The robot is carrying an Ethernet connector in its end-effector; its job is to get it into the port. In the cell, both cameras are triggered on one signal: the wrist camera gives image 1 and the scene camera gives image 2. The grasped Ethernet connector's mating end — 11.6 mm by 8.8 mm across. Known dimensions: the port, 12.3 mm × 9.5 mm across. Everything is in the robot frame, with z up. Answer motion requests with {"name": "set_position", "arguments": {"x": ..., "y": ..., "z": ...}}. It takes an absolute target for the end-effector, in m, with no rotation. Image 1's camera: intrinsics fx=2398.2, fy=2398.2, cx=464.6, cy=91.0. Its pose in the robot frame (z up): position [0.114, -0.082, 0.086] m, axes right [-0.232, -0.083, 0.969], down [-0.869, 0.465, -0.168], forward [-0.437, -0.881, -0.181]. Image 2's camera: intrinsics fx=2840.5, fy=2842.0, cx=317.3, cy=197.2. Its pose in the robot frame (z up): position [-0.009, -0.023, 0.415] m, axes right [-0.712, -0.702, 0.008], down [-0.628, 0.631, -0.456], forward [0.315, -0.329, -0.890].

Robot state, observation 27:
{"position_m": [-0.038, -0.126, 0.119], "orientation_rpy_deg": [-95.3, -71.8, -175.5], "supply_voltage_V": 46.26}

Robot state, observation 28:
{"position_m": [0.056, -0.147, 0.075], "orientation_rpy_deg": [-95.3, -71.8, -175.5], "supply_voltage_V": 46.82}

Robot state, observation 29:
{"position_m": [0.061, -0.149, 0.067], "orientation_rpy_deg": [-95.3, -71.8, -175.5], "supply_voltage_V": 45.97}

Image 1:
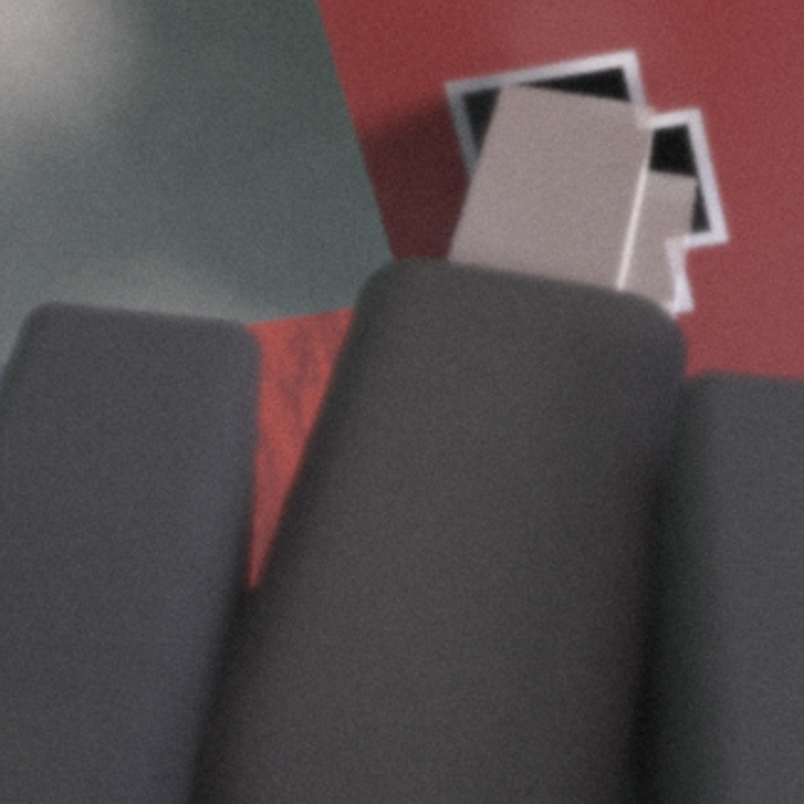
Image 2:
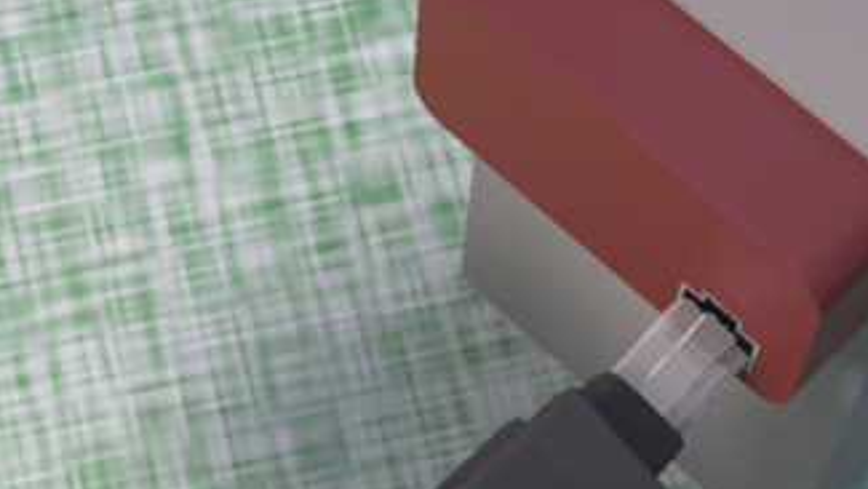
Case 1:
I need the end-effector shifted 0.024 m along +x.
{"name": "set_position", "arguments": {"x": 0.085, "y": -0.149, "z": 0.067}}

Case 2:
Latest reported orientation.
[-95.3, -71.8, -175.5]

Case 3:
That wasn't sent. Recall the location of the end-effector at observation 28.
[0.056, -0.147, 0.075]

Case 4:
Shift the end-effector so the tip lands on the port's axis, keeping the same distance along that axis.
{"name": "set_position", "arguments": {"x": 0.061, "y": -0.149, "z": 0.067}}
